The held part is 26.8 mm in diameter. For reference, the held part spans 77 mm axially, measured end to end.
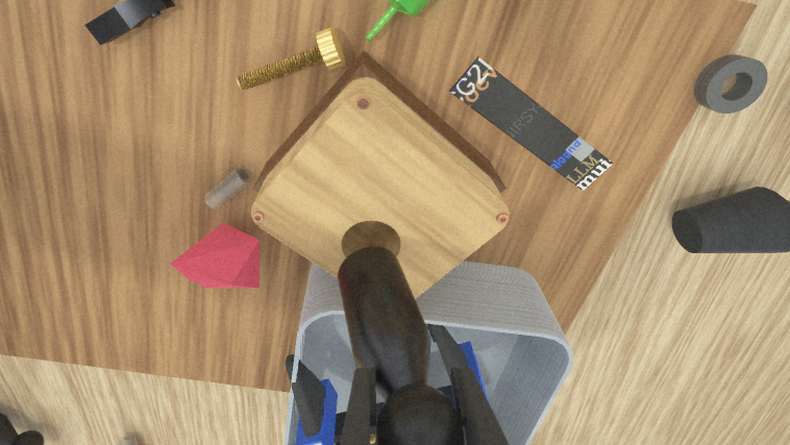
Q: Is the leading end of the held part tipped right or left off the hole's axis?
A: Left
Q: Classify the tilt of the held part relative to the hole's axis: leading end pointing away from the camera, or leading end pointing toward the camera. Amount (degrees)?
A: Away, 1.4 degrees
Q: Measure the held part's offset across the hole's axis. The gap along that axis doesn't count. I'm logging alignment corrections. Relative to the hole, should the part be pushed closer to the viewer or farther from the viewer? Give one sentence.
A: It should be pushed closer to the viewer.
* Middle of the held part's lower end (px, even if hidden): [368, 271]
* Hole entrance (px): [371, 245]
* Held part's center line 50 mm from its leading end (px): [403, 383]
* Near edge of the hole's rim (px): [371, 220]
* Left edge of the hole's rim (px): [341, 245]
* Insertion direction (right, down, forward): [0.00, -0.41, 0.91]
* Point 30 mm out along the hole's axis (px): [371, 297]
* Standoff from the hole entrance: 14 mm
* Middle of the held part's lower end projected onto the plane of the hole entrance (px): [369, 249]
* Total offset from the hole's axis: 3 mm
